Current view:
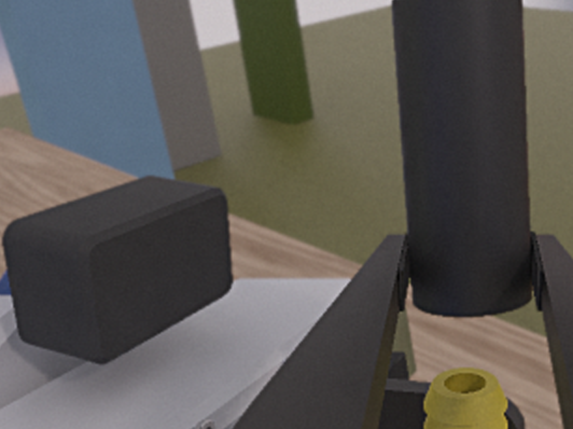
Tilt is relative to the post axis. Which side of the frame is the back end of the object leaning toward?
Left

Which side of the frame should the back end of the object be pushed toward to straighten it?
Right

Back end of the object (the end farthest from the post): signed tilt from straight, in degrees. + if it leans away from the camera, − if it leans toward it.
6°

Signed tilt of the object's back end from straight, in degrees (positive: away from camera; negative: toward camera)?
+6°

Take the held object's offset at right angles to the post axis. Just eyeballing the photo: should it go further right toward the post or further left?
It should go further left.
